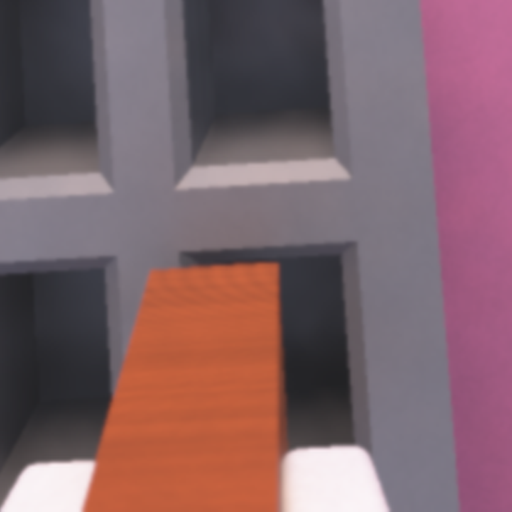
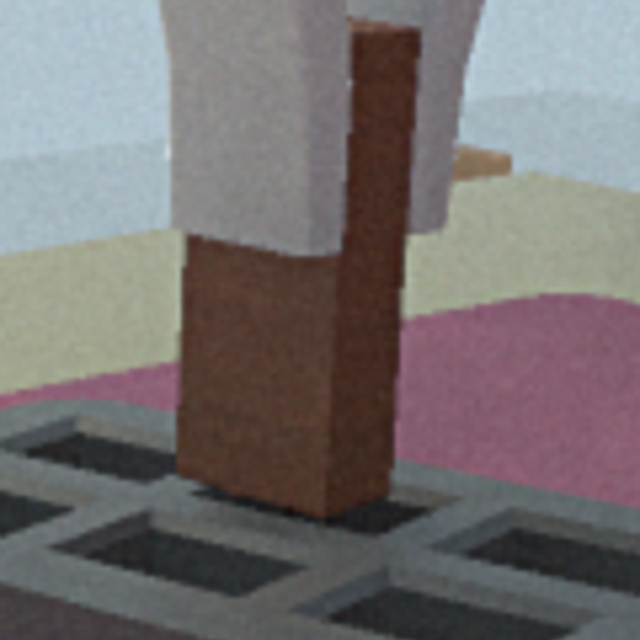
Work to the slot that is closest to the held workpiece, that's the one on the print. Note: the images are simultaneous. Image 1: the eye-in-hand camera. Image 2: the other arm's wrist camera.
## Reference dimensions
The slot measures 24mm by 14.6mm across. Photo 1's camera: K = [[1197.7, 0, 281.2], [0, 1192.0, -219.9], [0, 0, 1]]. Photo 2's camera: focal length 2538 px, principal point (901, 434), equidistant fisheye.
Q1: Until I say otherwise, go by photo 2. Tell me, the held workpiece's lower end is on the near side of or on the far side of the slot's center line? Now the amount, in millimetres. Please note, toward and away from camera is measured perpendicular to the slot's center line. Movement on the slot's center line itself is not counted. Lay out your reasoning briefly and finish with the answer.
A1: Photo 2: tip at (282, 487), slot at (325, 496)
Photo 1: tip at (220, 377), slot at (277, 387)
Let g be the gap along the axis, d the offset away from photo 2's camera, and s the offset to the right in photo 2
s ≈ -4.9 mm
In photo 2 it looks 1.0 mm out along the axis: 0.95 g + 0.3 d = 1.0
In photo 1 it looks -0.3 mm out along the axis: 0.38 g - 0.68 d + 0.63 s = -0.3
Solving: g = 2.0 mm, d = -3.0 mm
So: near side, 3.0 mm

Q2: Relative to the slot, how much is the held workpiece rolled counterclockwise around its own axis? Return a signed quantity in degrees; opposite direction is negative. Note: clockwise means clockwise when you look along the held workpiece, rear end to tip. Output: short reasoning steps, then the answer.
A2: Across its tip, its midline runs from (210, 467) to (358, 508)
Matched to the slot, that would run from (209, 467) to (359, 508)
So it's rolled about 1° clockwise
So: -1

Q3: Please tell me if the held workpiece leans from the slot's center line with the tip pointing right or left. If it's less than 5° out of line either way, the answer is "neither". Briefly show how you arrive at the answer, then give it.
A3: Tip at (282, 487)
20 mm back along its center line: (290, 315)
If it were straight, that would be at (281, 315)
The difference has a component of 9.5 px right
At about 8.91 px/mm, that's 9.5 / 8.91 = 1.1 mm
Its rear end leans asin(1.1 / 20) = 3° that way, so its tip points left
So: neither

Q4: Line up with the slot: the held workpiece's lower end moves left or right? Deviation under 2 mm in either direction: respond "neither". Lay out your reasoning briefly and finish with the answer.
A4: Tip at (282, 487), slot at (325, 496)
Gap along the axis ≈ 2.0 mm
Pushed straight in, it lands at (283, 504)
Its miss has a component of 42.5 px left
Scale that way ≈ 8.68 px/mm
Offset = 42.5 / 8.68 = 4.9 mm
So: right
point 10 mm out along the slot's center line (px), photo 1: (272, 434)
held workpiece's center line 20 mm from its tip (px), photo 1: (208, 489)
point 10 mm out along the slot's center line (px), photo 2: (324, 412)
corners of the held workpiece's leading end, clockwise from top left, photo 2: (175, 477), (244, 456), (391, 496), (324, 520)
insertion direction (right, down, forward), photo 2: [-0.06, 0.96, 0.27]
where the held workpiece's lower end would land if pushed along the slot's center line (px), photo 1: (221, 369)

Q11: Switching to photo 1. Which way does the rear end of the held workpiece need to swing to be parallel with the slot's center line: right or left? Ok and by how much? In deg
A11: left, 3°

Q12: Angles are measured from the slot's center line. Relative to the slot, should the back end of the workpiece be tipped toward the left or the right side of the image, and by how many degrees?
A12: Toward the left side, 3 degrees
